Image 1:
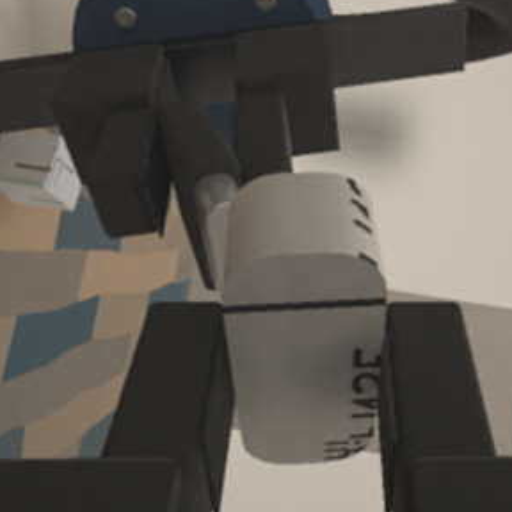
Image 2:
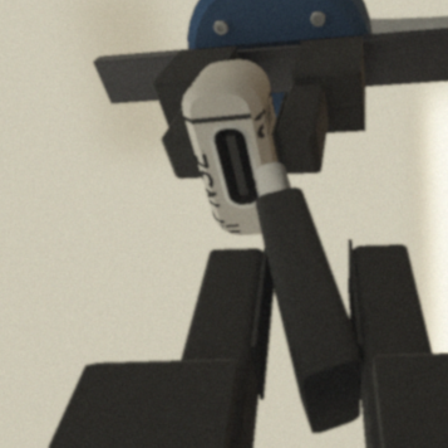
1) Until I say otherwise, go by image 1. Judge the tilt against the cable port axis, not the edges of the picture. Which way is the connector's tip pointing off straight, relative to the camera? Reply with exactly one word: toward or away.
toward
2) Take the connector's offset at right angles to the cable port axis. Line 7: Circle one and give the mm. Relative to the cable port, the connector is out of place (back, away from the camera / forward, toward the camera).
Back, away from the camera, 4.3 mm
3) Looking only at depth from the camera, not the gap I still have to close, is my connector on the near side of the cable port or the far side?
It's on the far side.
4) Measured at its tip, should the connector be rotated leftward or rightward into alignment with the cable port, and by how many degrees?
Leftward, 16°
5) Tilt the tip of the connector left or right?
Left
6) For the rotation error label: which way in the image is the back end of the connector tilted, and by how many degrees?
Left, 16°
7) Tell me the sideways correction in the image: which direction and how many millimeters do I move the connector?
Right, 9.3 mm
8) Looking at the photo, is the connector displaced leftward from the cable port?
Yes
